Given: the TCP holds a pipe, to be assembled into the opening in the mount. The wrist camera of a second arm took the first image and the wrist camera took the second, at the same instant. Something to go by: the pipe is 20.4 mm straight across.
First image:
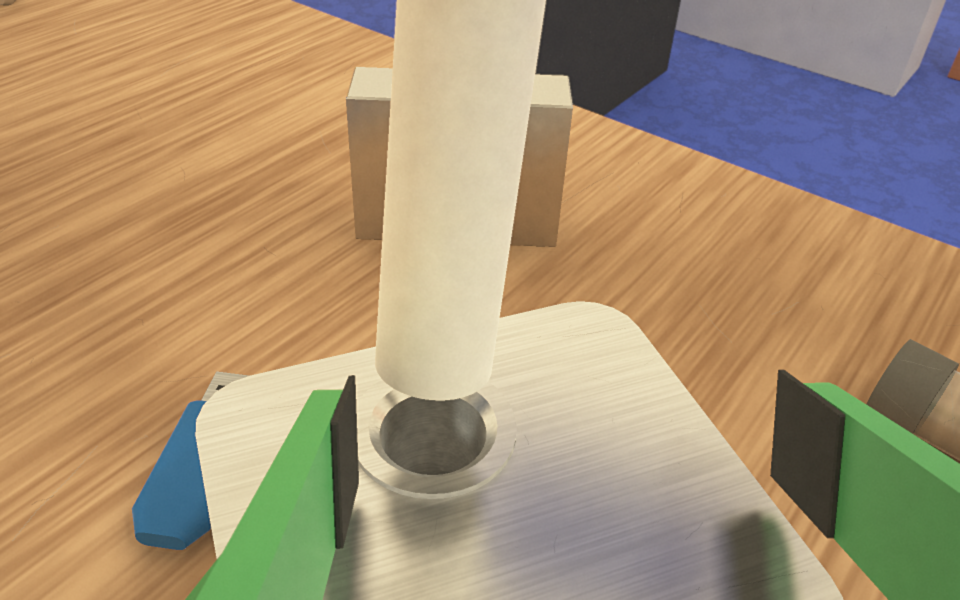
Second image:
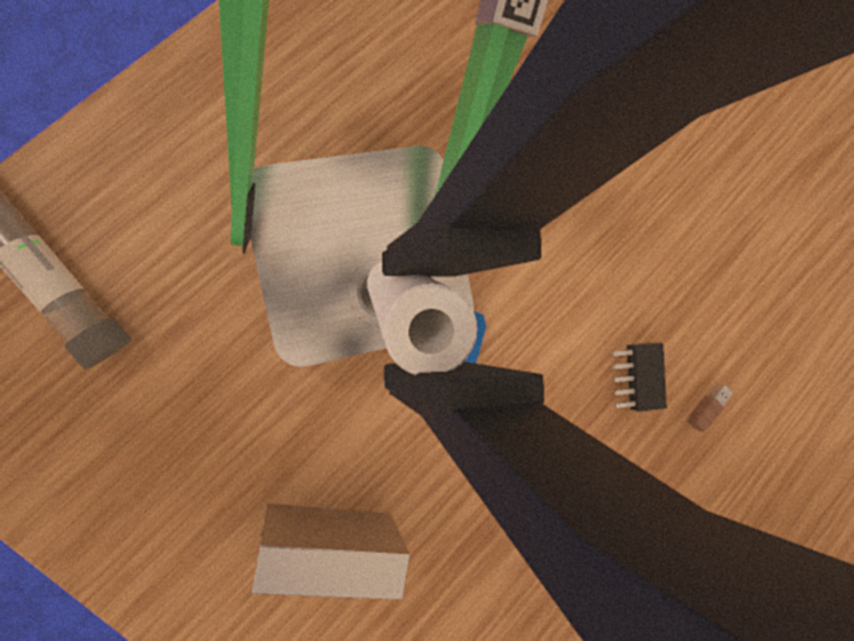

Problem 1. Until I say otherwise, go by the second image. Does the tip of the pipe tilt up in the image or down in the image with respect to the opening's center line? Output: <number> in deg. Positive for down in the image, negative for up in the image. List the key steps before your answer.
Tip at (391, 283)
50 mm back along its center line: (403, 297)
If it were straight, that would be at (418, 273)
The difference has a component of 24.4 px down in the image
At about 3.02 px/mm, that's 24.4 / 3.02 = 8.1 mm
Its tail end leans asin(8.1 / 50) = 9° that way, so its tip points up in the image
Answer: -9
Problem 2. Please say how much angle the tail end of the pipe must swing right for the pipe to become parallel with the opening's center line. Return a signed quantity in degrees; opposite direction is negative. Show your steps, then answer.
Tip at (391, 283)
50 mm back along its center line: (403, 297)
If it were straight, that would be at (418, 273)
The difference has a component of 14.9 px left
At about 2.94 px/mm, that's 14.9 / 2.94 = 5.1 mm
Its tail end leans asin(5.1 / 50) = 6° that way, so its tip points right
Answer: 6
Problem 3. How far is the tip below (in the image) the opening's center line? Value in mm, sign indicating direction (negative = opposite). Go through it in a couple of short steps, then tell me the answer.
Tip at (391, 283), opening at (383, 292)
Gap along the axis ≈ 19.0 mm
Pushed straight in, it lands at (384, 286)
Its miss has a component of 5.6 px up in the image
Scale that way ≈ 2.15 px/mm
Offset = 5.6 / 2.15 = 2.6 mm
Answer: -2.6
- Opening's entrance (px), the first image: (433, 425)
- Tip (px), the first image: (433, 364)
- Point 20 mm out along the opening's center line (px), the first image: (433, 350)
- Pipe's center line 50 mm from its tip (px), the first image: (462, 82)
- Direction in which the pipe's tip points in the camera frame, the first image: [-0.11, 0.86, 0.50]
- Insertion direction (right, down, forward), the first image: [-0.04, 0.76, 0.65]
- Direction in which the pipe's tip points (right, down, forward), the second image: [-0.15, -0.17, 0.98]
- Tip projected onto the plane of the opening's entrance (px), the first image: (433, 435)
